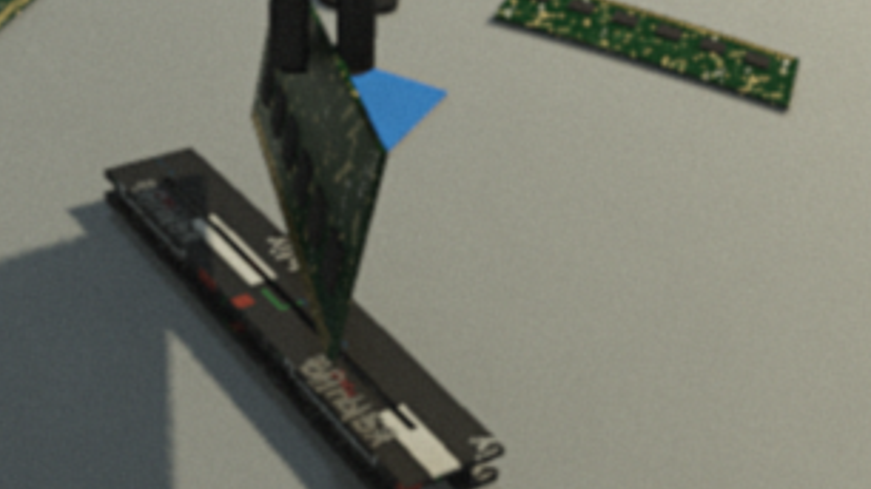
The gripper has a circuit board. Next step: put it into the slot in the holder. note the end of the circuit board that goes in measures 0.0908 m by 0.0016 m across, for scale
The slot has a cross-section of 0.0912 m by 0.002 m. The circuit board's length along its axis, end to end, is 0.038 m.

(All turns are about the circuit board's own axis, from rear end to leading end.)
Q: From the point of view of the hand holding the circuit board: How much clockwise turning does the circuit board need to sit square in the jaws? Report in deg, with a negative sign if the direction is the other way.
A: +12
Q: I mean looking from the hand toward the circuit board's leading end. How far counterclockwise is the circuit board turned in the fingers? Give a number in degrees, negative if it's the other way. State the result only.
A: +12
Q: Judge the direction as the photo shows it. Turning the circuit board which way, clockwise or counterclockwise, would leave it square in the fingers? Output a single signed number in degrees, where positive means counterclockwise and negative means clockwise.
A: -12
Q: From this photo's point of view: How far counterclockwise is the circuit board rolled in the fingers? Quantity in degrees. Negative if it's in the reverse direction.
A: +12
